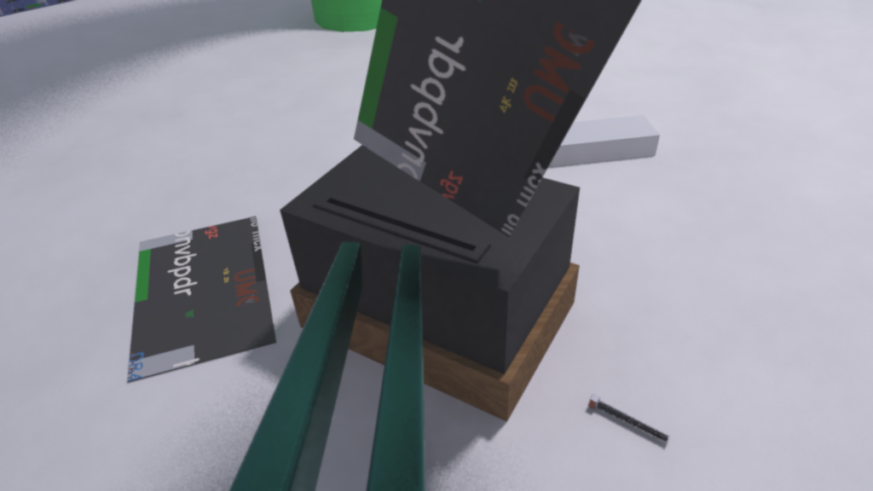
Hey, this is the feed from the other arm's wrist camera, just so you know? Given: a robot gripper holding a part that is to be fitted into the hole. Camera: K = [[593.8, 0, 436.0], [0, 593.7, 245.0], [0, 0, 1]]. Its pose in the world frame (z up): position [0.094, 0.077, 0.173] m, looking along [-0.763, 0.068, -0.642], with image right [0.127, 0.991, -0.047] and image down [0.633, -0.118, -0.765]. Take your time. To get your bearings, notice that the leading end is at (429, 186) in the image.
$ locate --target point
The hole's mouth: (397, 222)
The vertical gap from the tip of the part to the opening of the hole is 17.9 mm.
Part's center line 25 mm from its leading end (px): (454, 120)
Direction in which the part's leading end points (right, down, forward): [-0.26, 0.61, 0.75]
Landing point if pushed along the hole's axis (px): (433, 235)

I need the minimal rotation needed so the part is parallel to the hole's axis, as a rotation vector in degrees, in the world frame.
[16, -13, 0]

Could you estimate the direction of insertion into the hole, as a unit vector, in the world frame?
[0.00, 0.00, -1.00]

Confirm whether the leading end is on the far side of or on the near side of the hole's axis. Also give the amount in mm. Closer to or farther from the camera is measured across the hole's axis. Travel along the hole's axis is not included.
7.8 mm to the near side

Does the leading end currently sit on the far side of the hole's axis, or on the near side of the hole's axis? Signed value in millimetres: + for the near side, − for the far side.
7.8
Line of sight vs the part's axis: 46.6 degrees

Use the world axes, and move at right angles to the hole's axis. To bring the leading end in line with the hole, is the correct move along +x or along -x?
-x

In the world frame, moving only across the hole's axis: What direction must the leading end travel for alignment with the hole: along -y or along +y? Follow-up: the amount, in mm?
10.5 mm -y

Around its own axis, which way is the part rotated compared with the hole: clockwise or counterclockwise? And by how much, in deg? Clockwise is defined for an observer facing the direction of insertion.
0.7 degrees counterclockwise

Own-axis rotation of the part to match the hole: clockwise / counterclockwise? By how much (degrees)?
0.7 degrees clockwise

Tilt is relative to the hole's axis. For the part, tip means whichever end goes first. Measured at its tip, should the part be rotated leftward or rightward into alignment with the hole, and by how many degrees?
Rightward, 16.6°
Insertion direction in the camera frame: [0.05, 0.76, 0.64]
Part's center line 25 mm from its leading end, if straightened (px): (424, 107)

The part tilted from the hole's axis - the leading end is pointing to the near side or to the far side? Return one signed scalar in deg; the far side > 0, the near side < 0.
12.3
